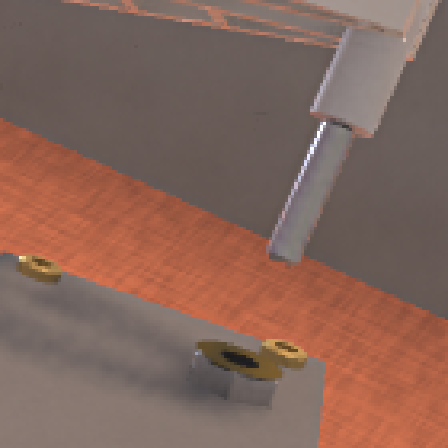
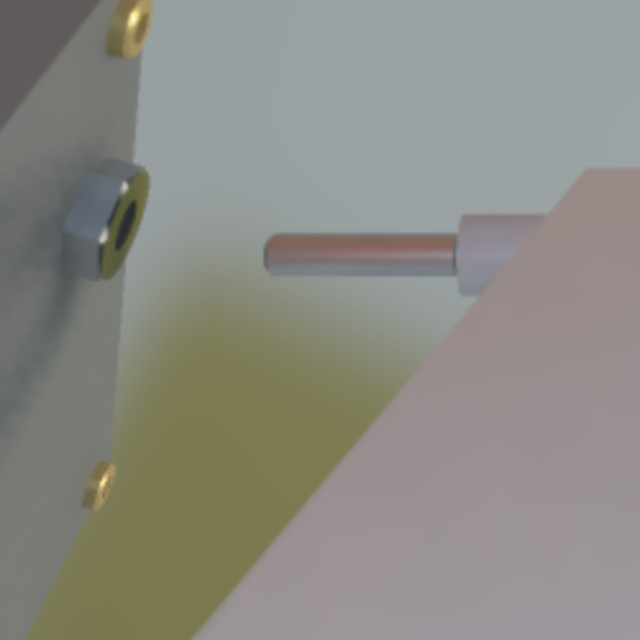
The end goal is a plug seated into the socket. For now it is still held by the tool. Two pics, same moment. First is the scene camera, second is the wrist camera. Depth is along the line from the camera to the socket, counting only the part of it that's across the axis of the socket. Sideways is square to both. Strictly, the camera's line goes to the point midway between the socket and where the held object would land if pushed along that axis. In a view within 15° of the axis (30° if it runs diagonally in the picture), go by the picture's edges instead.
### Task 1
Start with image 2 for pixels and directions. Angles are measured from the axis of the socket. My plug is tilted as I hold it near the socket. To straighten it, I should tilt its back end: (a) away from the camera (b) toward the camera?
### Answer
a
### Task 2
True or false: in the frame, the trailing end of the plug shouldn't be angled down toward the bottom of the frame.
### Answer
False
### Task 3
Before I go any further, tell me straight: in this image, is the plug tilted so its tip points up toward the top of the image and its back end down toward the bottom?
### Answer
No
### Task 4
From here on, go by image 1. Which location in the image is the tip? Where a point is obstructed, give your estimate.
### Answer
(279, 262)
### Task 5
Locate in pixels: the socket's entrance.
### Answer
(239, 359)
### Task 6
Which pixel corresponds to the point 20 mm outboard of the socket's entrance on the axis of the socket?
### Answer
(295, 206)
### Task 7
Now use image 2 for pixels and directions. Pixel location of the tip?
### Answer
(268, 255)
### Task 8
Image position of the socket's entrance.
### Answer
(125, 225)
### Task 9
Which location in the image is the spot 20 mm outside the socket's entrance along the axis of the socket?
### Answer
(343, 287)
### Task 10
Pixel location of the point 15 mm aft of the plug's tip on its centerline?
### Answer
(431, 255)
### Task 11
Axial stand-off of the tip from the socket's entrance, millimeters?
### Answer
13 mm
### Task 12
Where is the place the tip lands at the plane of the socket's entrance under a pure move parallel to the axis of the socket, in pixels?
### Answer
(128, 215)
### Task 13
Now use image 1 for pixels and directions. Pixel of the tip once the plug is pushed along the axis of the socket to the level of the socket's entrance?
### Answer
(244, 359)
